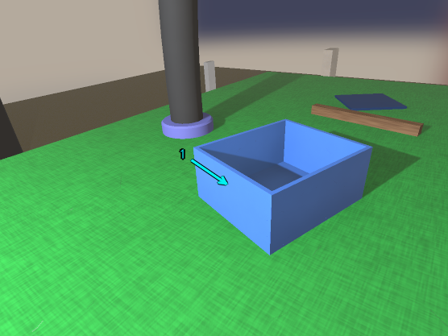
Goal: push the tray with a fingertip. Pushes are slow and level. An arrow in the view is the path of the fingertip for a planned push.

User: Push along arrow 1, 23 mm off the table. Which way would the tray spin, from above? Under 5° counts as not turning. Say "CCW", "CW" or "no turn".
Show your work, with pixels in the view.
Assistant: The push goes from (192, 160) to (225, 183).
In the view, it goes mostly right.
The center of mass is at (279, 179).
The push's line passes below the center of mass.
Pushing right, below the center of mass, turns it counterclockwise.
Answer: CCW
